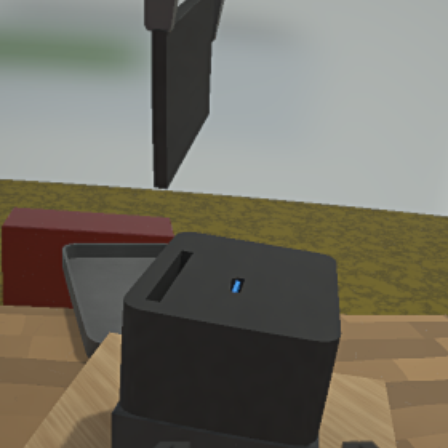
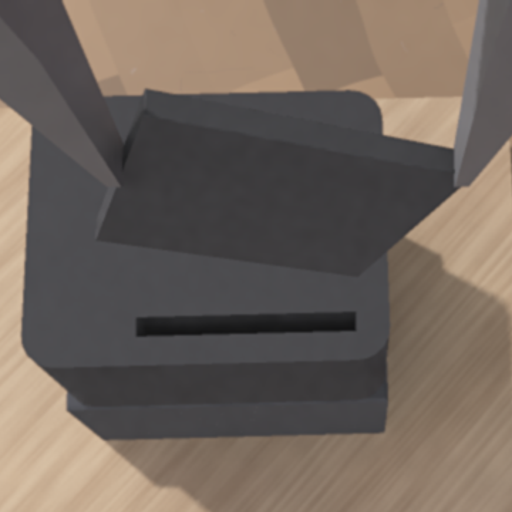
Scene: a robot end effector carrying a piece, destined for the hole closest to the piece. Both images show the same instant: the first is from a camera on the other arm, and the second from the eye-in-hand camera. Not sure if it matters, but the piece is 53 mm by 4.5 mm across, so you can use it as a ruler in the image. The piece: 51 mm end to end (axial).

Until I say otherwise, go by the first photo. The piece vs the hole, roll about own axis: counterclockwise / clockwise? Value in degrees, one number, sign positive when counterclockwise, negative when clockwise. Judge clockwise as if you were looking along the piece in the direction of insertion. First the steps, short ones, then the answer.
Across its lower end, its midline runs from [178, 146] to [190, 148]
Matched to the hole, that would run from [177, 146] to [190, 148]
So it's rolled about 2° clockwise
=> -2
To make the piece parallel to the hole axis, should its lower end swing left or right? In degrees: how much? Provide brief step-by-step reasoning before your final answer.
Lower end at [184, 147]
50 mm back along its center line: [187, 7]
If it were straight, that would be at [203, 2]
The difference has a component of 15.2 px left
At about 3.13 px/mm, that's 15.2 / 3.13 = 4.9 mm
Its top leans asin(4.9 / 50) = 6° that way, so its lower end points right
=> 6 degrees left
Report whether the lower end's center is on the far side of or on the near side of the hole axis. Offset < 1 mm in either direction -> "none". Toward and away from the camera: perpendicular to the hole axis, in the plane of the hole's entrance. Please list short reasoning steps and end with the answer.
The first photo: lower end at [184, 147], hole at [172, 273]
The second photo: lower end at [232, 249], hole at [246, 324]
Let g be the gap along the axis, d the offset away from the first photo's camera, and s the offset to the right in the first photo
s ≈ -0.5 mm
In the first photo it looks 43.3 mm out along the axis: 0.93 g + 0.37 d = 43.3
In the second photo it looks 2.4 mm across the axis (right is positive): -0.99 d + 0.11 s = 2.4
Solving: g = 47.5 mm, d = -2.5 mm
=> Near side
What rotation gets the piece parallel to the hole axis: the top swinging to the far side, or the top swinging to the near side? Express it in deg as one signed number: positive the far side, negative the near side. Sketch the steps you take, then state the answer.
If it were straight, the piece would be seen about 81° from end-on
It's seen about 60° from end-on
Its top leans 81 - 60 = 21° to the near side, so its lower end points to the far side
=> +21
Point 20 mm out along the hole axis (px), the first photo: [177, 221]
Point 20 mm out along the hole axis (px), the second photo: [236, 296]
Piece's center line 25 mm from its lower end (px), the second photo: [269, 200]
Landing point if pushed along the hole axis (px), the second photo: [256, 323]
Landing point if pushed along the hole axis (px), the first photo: [170, 275]
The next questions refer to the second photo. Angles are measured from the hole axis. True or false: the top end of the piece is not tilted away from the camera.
True
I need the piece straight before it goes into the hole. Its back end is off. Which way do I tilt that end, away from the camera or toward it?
Away from the camera.
